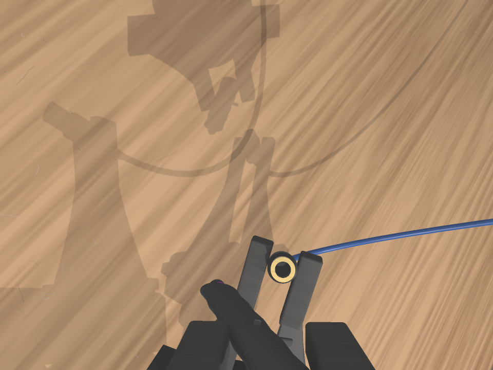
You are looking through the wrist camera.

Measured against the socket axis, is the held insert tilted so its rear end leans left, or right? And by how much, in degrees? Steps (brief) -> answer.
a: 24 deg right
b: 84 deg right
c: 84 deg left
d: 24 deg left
Tip at (216, 287)
30 mm back along its center line: (245, 326)
If it were straight, that would be at (195, 305)
The difference has a component of 48.4 px right
At about 3.96 px/mm, that's 48.4 / 3.96 = 12.2 mm
Its rear end leans asin(12.2 / 30) = 24° that way, so its tip points left
Final answer: a
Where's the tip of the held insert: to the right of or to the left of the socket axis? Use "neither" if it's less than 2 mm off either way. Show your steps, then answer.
Tip at (216, 287), socket at (282, 269)
Gap along the axis ≈ 19.7 mm
Pushed straight in, it lands at (224, 280)
Its miss has a component of 58.3 px left
Scale that way ≈ 2.53 px/mm
Offset = 58.3 / 2.53 = 23.0 mm
Final answer: left
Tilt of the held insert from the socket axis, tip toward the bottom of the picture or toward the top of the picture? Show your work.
Tip at (216, 287)
30 mm back along its center line: (245, 326)
If it were straight, that would be at (195, 305)
The difference has a component of 22.9 px toward the bottom of the picture
At about 4.2 px/mm, that's 22.9 / 4.2 = 5.5 mm
Its rear end leans asin(5.5 / 30) = 11° that way, so its tip points toward the top of the picture
Final answer: up
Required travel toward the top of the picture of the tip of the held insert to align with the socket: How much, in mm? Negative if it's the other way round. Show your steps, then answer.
Tip at (216, 287), socket at (282, 269)
Gap along the axis ≈ 19.7 mm
Pushed straight in, it lands at (224, 280)
Its miss has a component of 11.1 px toward the bottom of the picture
Scale that way ≈ 2.61 px/mm
Offset = 11.1 / 2.61 = 4.3 mm
Final answer: 4.3
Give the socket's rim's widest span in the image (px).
17 px
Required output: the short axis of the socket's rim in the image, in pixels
16 px
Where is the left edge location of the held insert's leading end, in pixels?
(207, 288)
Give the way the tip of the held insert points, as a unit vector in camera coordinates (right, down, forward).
[-0.33, -0.04, 0.94]
